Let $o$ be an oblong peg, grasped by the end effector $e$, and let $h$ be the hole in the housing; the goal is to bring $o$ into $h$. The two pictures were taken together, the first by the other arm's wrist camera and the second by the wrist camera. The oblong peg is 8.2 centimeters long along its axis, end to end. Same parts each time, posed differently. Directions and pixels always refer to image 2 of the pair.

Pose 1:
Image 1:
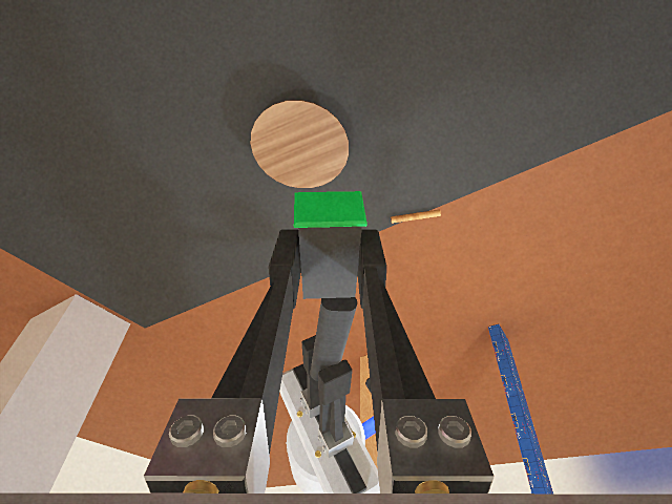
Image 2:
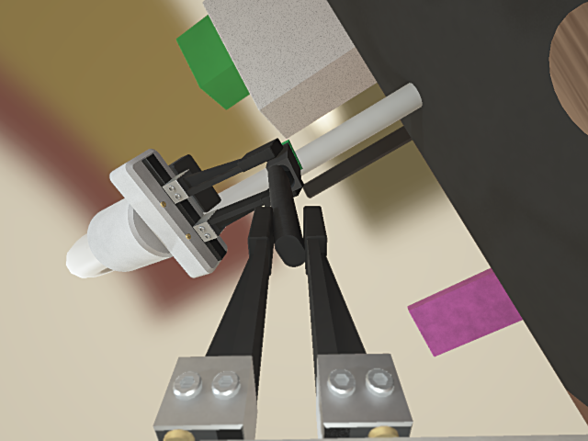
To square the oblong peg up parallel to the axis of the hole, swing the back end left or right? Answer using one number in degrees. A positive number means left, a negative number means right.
6
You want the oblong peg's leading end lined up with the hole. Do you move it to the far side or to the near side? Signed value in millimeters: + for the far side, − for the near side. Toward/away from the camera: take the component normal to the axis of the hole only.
4
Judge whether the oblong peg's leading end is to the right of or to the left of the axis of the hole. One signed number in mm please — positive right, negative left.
-4
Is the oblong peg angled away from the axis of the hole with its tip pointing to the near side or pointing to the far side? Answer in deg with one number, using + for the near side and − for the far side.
3
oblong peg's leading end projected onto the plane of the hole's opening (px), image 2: (279, 171)

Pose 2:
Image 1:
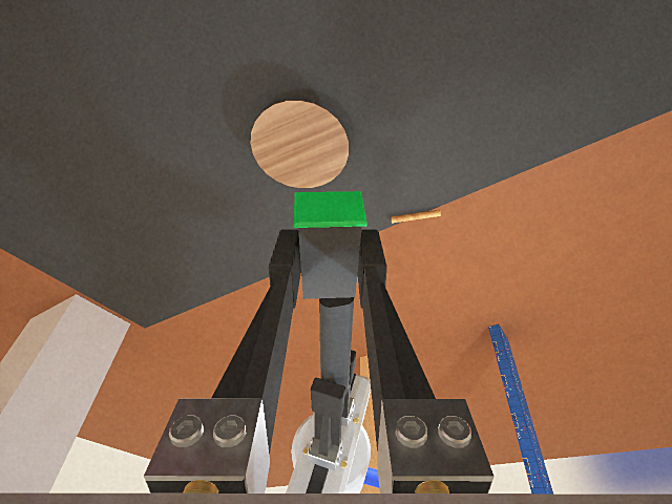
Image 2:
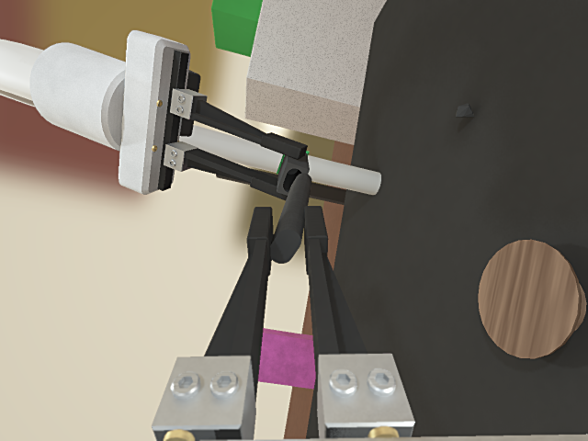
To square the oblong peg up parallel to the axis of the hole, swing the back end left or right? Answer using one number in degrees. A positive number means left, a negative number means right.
-6
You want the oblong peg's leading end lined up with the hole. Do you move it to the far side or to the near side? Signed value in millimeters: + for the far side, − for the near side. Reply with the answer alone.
3
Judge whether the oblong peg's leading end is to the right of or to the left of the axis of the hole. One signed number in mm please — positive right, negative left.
5
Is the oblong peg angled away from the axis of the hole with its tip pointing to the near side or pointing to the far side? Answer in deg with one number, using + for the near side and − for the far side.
-3
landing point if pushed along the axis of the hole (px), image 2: (300, 177)

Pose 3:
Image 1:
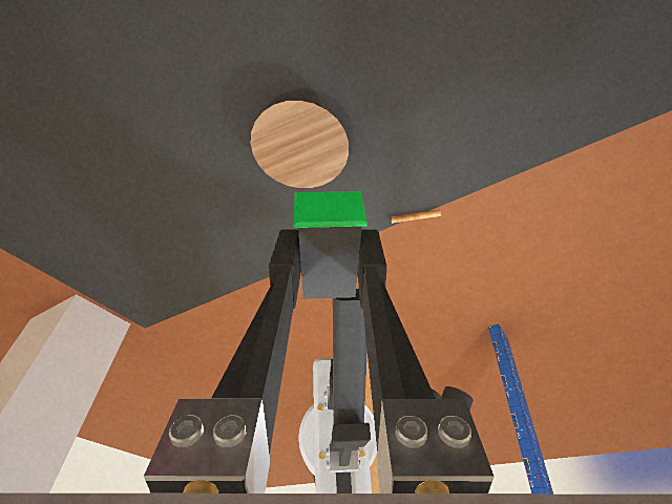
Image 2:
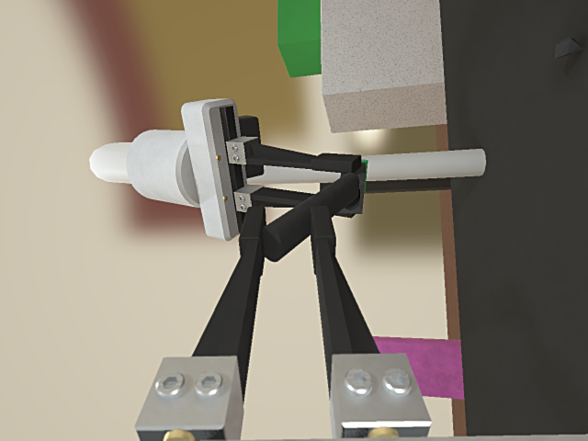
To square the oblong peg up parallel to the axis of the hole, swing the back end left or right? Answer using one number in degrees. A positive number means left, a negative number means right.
-22
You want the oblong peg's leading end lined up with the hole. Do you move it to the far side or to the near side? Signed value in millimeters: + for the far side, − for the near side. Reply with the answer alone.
11
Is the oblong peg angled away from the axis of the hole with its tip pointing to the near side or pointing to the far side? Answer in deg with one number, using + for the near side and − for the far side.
1
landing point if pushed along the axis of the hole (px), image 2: (351, 181)

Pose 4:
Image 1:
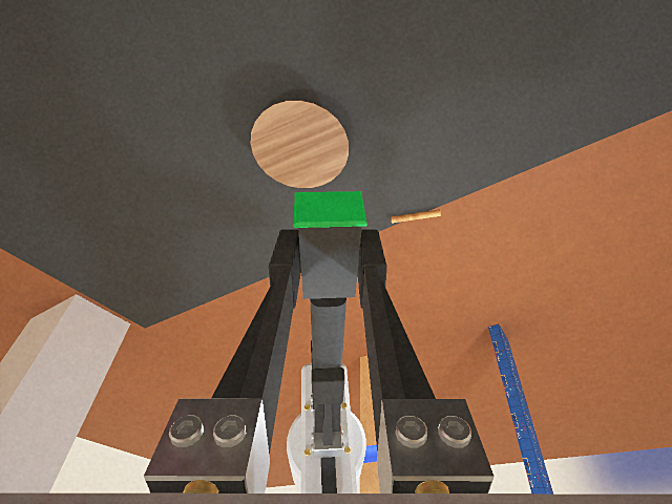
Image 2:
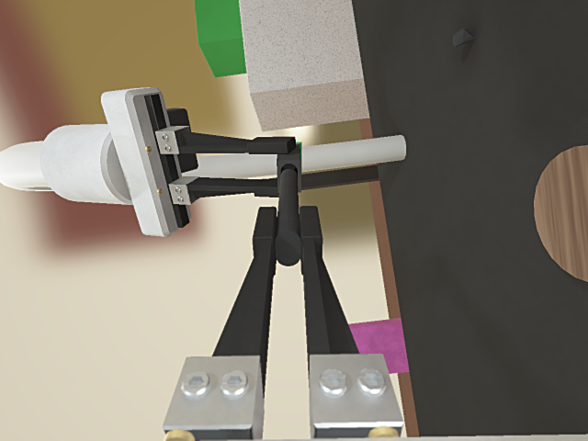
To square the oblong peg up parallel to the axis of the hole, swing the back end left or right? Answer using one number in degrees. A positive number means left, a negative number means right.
0
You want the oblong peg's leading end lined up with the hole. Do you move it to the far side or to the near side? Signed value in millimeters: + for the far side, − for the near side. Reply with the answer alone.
0
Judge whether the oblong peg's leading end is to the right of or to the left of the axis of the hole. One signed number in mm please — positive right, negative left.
0
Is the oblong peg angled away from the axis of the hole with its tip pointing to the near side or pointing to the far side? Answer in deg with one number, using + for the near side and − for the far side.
0
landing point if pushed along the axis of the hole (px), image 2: (289, 176)

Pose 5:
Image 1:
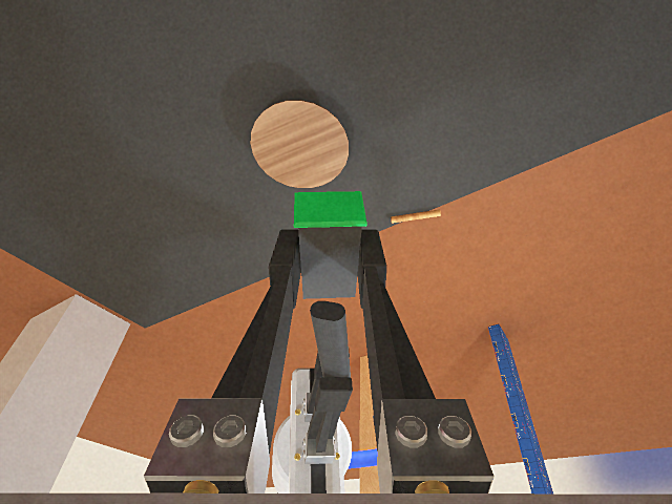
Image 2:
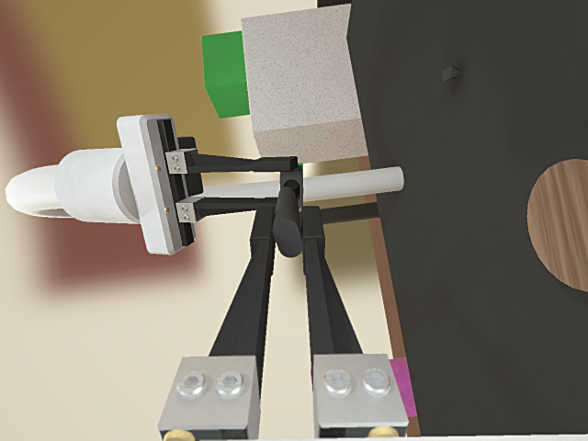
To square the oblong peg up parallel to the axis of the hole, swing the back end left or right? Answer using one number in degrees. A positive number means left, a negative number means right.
0
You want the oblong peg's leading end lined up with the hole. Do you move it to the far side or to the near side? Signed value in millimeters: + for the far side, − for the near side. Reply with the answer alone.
-1
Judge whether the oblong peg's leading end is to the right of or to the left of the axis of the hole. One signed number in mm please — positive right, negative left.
-2
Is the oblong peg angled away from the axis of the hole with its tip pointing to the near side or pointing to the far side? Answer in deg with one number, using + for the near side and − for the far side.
-5
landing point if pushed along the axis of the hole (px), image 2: (288, 192)
